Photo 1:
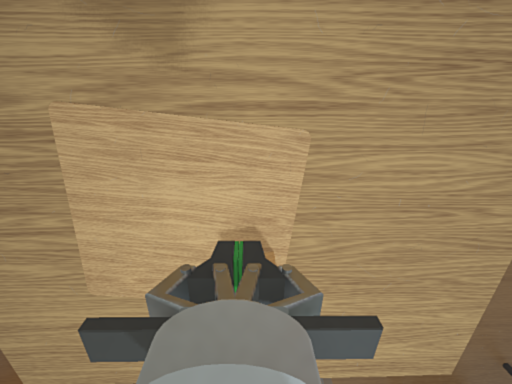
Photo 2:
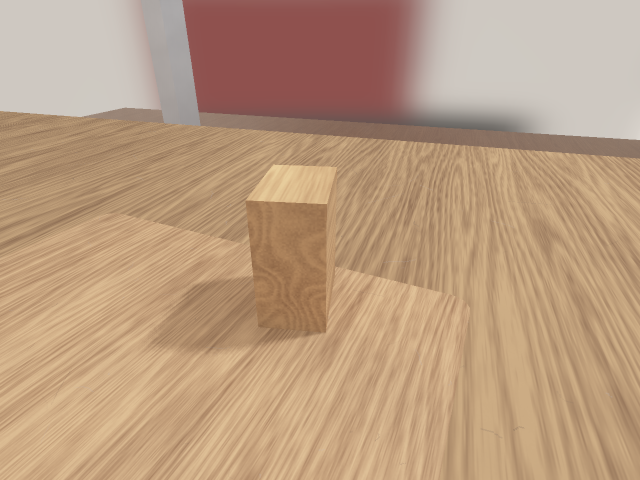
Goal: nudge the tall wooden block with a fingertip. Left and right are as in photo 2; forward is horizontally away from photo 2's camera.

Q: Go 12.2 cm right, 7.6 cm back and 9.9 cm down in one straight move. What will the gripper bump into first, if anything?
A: Nothing
